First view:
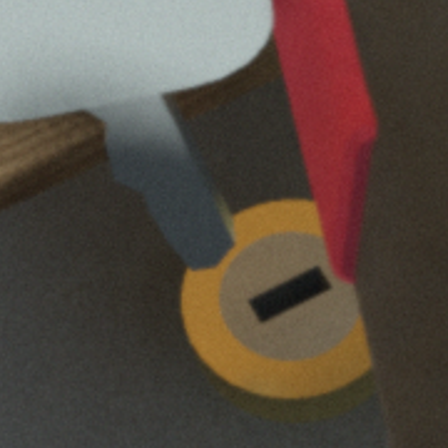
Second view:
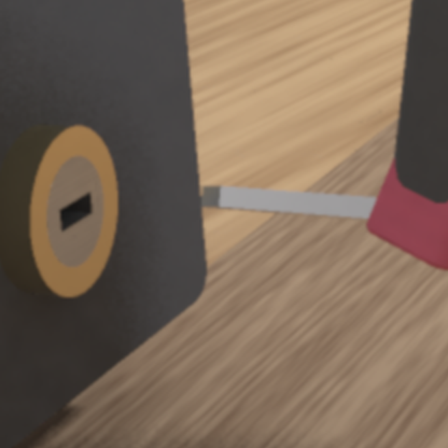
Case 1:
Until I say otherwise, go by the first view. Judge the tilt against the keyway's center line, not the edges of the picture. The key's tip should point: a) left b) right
a

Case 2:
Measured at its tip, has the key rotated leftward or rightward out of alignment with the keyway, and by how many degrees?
Rightward, 7°

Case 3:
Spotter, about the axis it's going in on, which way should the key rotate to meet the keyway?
Counterclockwise

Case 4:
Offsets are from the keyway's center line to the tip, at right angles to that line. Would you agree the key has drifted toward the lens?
Yes

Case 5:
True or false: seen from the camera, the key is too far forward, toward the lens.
True

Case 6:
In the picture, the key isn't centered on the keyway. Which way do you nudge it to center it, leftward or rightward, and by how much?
Rightward, 6 mm

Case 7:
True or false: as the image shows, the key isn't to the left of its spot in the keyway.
False
